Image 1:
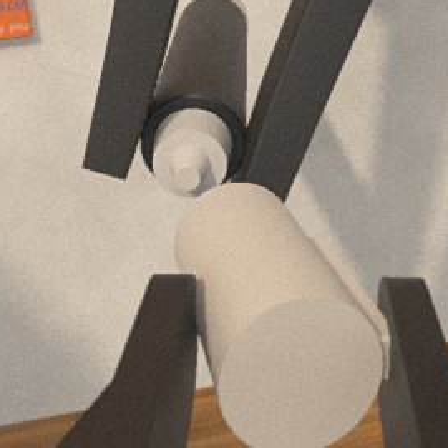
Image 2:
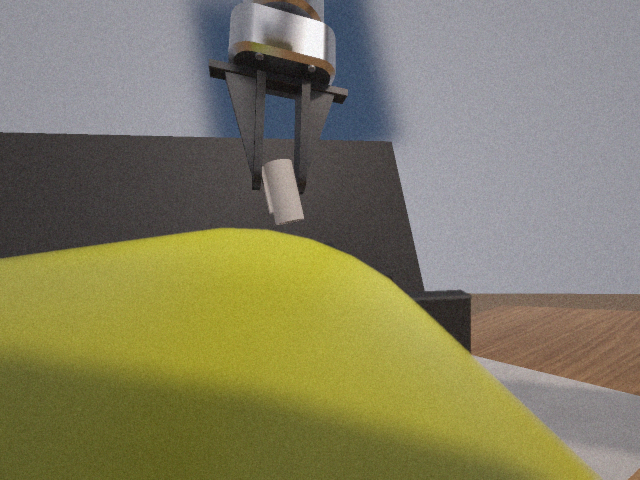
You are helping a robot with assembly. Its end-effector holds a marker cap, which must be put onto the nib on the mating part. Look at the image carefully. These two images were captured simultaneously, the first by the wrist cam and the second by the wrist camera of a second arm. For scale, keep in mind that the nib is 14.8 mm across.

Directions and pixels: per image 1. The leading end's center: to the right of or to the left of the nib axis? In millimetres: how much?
Right, 8.7 mm
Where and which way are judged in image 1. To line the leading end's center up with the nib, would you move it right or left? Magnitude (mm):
Left, 8.7 mm
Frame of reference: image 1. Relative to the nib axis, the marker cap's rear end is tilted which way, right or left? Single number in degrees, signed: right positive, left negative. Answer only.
+12
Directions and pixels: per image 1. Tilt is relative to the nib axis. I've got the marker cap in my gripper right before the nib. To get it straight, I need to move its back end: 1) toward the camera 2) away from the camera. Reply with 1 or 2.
2
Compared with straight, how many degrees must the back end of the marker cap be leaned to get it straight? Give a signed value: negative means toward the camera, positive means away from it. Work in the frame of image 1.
+8°
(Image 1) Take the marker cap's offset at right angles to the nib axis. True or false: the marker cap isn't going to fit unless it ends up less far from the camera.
True
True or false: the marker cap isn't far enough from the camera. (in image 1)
False
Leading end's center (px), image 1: [234, 239]
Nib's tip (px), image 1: [187, 178]
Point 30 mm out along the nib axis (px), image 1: [171, 274]
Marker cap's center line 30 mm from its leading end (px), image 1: [282, 335]
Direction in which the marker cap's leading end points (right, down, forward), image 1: [-0.26, -0.17, 0.95]
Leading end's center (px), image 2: [290, 221]
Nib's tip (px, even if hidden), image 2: [304, 240]
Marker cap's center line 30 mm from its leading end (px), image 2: [280, 177]
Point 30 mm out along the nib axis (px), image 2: [302, 196]
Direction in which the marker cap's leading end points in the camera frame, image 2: [0.22, 0.98, 0.03]
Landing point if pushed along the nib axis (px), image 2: [290, 241]
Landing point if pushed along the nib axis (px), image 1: [235, 201]
